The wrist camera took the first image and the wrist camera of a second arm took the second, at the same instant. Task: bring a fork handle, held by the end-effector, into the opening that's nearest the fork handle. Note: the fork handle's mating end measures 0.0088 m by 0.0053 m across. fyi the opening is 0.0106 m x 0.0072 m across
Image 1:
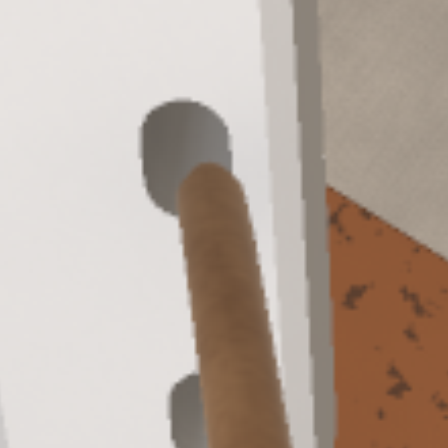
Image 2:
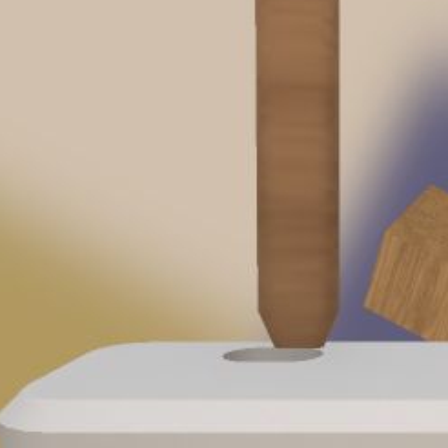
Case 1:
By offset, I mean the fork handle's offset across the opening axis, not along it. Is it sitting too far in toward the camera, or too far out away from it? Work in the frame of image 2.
Too far out away from it
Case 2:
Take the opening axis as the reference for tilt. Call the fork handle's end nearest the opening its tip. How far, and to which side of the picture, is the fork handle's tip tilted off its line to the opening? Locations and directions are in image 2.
2.3° to the left
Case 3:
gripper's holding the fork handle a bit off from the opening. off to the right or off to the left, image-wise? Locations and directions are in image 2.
to the right
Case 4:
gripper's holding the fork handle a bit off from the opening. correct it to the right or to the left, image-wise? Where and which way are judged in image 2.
to the left
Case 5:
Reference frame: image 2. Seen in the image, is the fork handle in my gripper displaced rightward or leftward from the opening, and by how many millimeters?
Rightward, 2.8 mm
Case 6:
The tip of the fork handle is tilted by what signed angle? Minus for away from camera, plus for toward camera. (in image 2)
+8.3°
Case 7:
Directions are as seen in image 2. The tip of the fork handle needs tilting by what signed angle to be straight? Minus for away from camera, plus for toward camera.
-8.3°
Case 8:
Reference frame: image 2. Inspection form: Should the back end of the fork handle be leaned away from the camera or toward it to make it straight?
The back end should be leaned 8.3° toward the camera.
